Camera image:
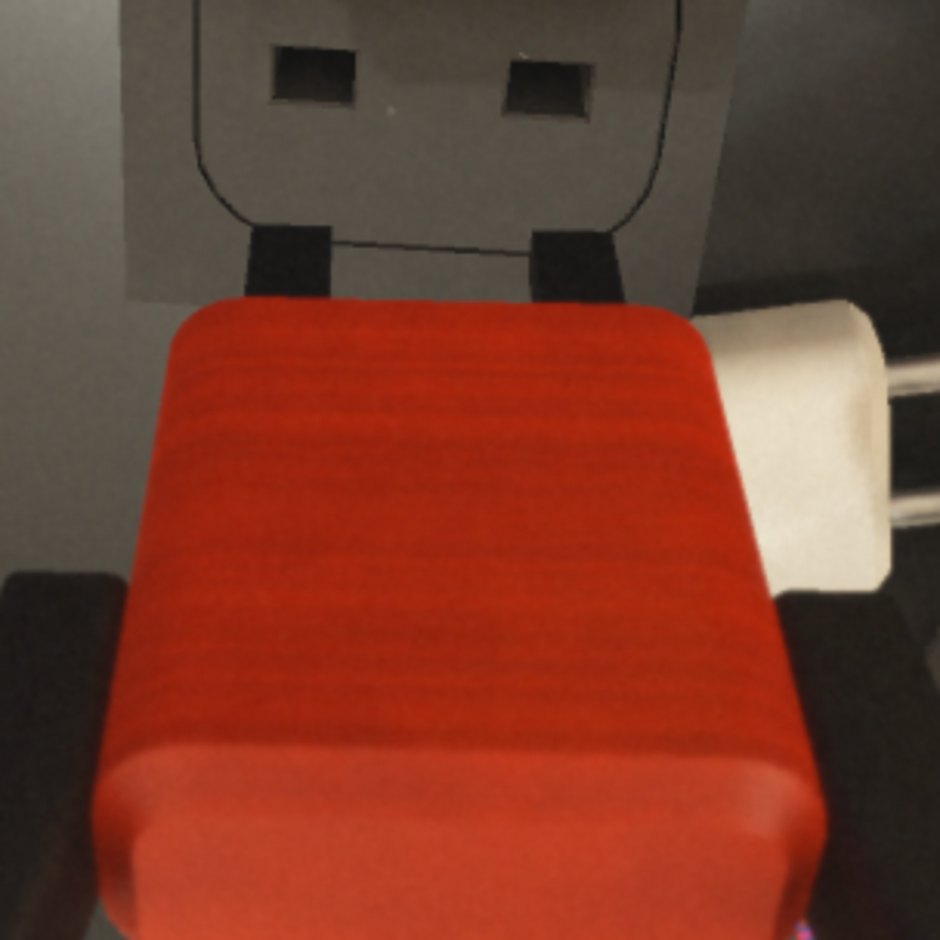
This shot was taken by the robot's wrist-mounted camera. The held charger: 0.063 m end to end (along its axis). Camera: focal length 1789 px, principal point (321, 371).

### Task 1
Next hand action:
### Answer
Swing the held charger's rear end 3° towards the camera, pivoting on its leading end. Then push it straight in.

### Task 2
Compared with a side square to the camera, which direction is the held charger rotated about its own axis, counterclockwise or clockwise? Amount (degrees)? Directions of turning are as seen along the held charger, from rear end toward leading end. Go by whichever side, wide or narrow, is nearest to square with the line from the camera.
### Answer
4° clockwise

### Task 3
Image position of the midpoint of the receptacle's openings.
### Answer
(431, 83)

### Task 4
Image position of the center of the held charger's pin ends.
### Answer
(430, 246)

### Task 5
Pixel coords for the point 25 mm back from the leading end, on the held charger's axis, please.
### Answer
(437, 441)

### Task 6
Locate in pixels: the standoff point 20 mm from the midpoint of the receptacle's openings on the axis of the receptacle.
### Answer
(431, 182)

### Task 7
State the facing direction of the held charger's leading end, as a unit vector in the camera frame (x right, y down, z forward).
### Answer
[0.03, -0.59, 0.81]

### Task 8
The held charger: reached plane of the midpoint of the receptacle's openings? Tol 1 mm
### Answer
No

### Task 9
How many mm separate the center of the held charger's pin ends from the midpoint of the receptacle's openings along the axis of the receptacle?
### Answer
31 mm

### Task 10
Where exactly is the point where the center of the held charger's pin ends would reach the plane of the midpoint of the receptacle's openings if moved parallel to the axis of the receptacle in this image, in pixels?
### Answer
(430, 86)

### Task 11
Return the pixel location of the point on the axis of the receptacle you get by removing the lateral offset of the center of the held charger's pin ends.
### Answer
(430, 243)
